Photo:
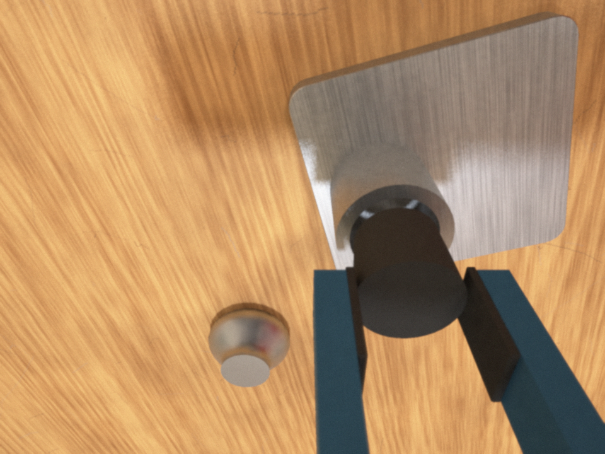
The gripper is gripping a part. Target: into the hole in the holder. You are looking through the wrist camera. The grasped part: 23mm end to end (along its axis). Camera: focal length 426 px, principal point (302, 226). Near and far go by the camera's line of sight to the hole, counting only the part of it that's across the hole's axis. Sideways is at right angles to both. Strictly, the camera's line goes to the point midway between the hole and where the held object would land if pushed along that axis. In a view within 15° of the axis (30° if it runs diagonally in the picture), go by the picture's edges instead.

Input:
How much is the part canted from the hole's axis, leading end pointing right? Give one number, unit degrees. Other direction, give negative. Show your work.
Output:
Leading end at (395, 241)
20 mm back along its center line: (407, 294)
If it were straight, that would be at (411, 289)
The difference has a component of 5.3 px left
At about 4.2 px/mm, that's 5.3 / 4.2 = 1.3 mm
Its rear end leans asin(1.3 / 20) = 4° that way, so its leading end points right
Answer: 4

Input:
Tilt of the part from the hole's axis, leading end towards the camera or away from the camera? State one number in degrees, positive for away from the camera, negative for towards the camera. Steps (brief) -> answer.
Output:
Leading end at (395, 241)
20 mm back along its center line: (407, 294)
If it were straight, that would be at (411, 289)
The difference has a component of 4.0 px away from the camera
At about 3.07 px/mm, that's 4.0 / 3.07 = 1.3 mm
Its rear end leans asin(1.3 / 20) = 4° that way, so its leading end points towards the camera
Answer: -4

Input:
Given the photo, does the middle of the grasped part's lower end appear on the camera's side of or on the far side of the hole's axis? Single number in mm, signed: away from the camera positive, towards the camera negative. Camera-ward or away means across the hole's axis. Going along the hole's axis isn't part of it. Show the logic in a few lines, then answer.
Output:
Leading end at (395, 241), hole at (394, 237)
Gap along the axis ≈ 2.1 mm
Pushed straight in, it lands at (394, 237)
Its miss has a component of 0.2 px away from the camera
Scale that way ≈ 2.85 px/mm
Offset = 0.2 / 2.85 = 0.1 mm
Answer: 0.1
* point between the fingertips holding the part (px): (405, 288)
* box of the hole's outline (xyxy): [349, 198, 440, 272]
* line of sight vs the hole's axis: 36°
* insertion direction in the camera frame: [0.00, -0.54, 0.84]
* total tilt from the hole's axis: 5°
